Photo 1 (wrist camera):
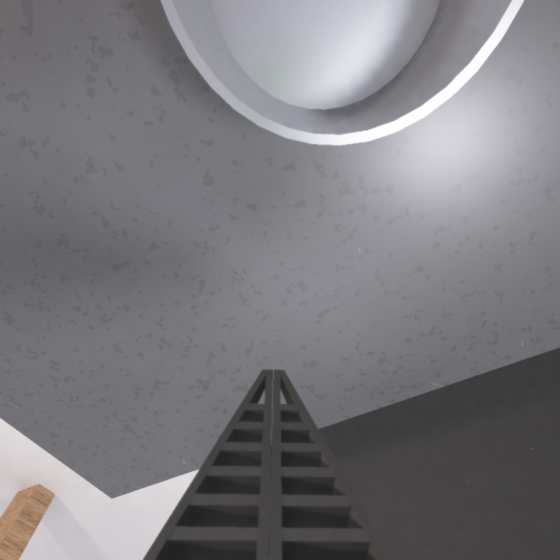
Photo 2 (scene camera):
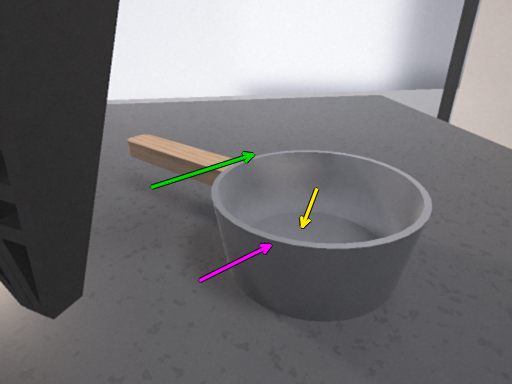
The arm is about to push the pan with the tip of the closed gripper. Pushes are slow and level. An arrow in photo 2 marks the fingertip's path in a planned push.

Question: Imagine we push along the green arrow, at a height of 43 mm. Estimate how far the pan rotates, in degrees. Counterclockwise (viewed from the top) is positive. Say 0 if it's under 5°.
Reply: -31
